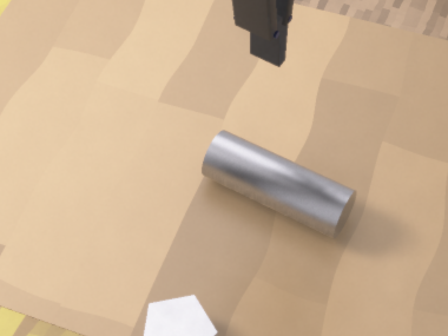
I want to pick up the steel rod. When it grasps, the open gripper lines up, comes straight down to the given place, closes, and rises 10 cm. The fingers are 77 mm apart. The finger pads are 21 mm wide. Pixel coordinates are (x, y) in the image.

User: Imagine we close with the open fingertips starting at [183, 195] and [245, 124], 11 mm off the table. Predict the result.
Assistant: It swings in the fingers, since they grip too far from its center of mass.
